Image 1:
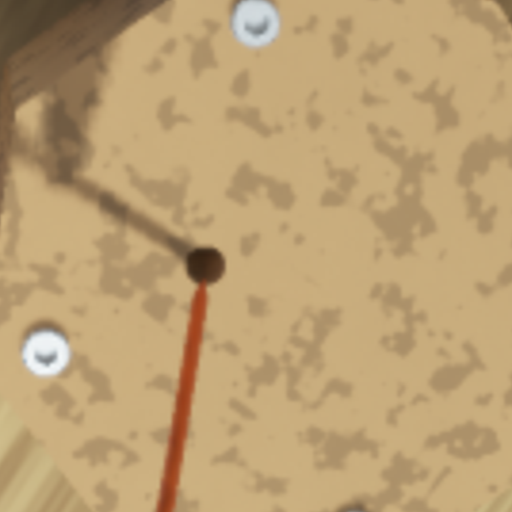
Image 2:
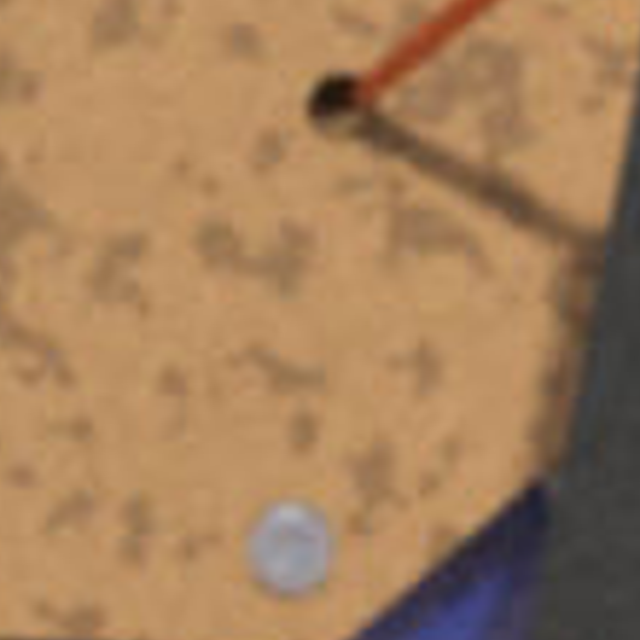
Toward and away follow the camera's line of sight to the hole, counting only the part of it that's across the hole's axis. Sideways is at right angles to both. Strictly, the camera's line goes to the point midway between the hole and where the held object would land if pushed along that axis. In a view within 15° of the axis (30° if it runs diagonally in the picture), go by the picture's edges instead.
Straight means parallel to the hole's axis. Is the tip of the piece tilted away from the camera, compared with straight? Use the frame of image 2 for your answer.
Yes
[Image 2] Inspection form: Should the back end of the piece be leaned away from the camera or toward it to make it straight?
The back end should be leaned 22° away from the camera.
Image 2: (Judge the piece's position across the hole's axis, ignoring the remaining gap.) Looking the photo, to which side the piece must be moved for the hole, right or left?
Left
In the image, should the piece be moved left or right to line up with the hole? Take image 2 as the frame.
Left
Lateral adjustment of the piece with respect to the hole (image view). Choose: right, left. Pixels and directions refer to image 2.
Left
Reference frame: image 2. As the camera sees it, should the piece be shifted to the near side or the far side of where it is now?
the far side
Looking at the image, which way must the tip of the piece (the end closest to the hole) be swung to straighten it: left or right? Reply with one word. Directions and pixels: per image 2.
right
